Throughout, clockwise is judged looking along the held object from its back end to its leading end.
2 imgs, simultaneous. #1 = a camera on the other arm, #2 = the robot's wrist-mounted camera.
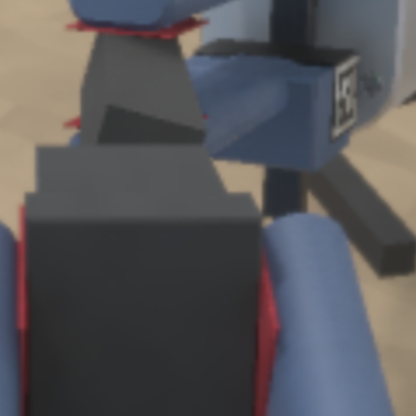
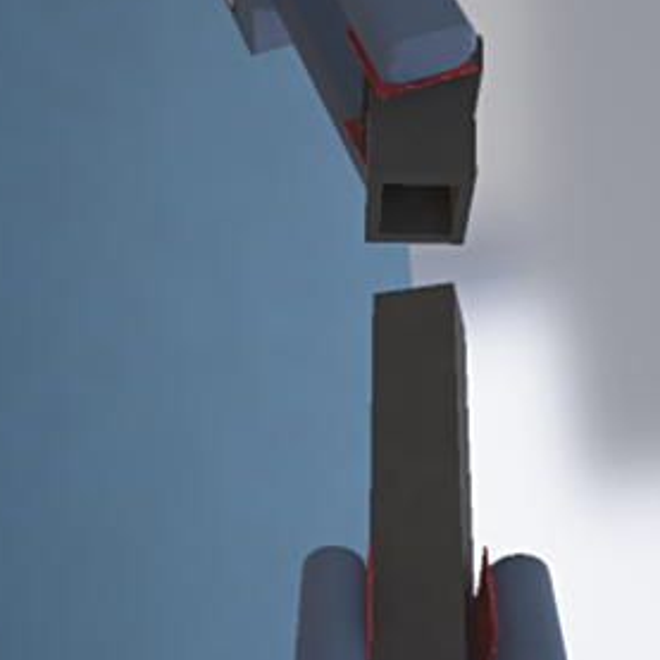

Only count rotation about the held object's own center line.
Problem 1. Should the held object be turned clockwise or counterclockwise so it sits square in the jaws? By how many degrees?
clockwise, 15.1°
